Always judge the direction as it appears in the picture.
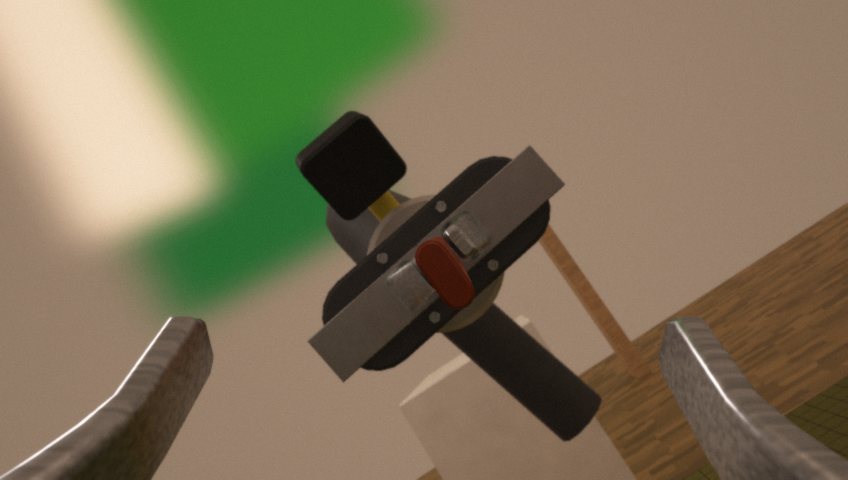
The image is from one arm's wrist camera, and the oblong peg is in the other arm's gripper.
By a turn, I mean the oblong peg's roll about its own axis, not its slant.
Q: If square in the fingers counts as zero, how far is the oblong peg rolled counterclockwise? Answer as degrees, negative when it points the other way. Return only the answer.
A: -5.3
